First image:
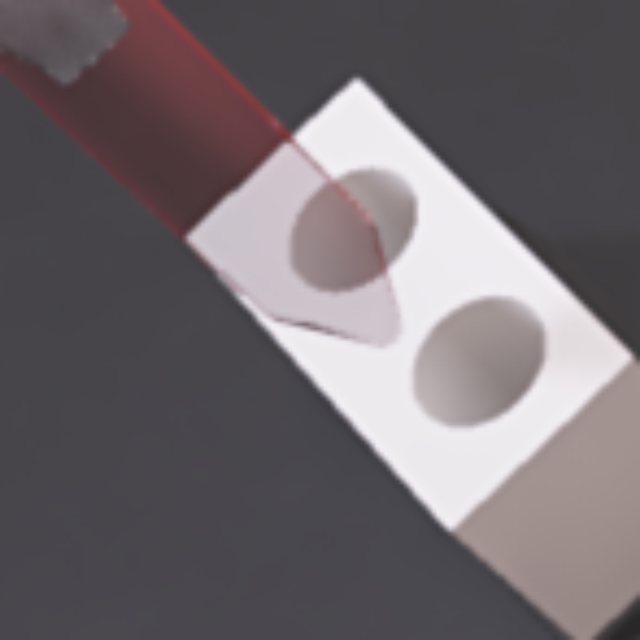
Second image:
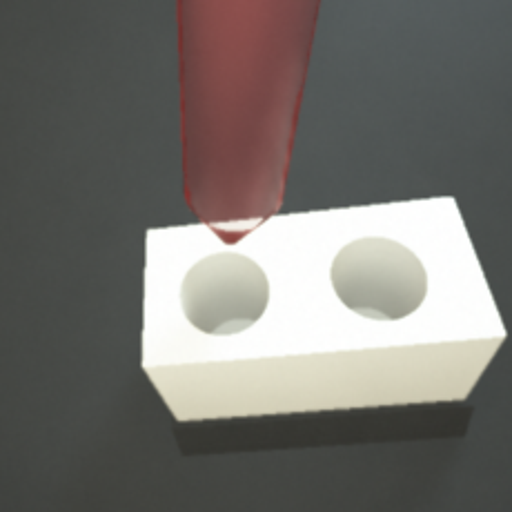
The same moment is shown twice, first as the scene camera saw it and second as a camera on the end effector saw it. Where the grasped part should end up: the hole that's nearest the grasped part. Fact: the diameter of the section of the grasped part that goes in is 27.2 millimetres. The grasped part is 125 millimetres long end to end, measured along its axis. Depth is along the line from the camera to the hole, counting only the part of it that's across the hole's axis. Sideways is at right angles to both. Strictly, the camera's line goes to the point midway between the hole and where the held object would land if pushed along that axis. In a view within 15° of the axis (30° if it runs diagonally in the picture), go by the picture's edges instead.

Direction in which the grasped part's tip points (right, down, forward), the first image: [0.39, 0.54, 0.75]
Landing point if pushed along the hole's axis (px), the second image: x=236, y=266
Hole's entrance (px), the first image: x=478, y=361
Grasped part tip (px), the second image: x=229, y=236
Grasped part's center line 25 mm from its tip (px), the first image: x=314, y=261
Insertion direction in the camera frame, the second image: [0.15, 0.63, 0.76]
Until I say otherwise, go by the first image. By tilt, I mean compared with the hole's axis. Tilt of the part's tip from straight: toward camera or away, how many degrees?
Toward, 9°
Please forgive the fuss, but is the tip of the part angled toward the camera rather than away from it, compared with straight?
Yes
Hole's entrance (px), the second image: x=224, y=291
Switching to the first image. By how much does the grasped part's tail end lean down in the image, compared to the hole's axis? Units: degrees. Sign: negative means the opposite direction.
0
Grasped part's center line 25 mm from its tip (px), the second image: x=233, y=187
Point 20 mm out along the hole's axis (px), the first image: x=430, y=314
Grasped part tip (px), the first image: x=388, y=333
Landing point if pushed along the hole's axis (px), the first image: x=435, y=377
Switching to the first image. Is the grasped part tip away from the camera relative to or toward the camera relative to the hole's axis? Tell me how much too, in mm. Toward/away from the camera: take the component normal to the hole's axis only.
5 mm away
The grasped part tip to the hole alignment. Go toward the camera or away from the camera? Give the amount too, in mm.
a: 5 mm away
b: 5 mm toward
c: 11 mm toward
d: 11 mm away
b
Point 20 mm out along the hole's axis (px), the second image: x=215, y=260
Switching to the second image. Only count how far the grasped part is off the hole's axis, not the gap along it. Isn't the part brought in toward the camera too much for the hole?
No
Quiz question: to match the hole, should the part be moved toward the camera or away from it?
Toward it
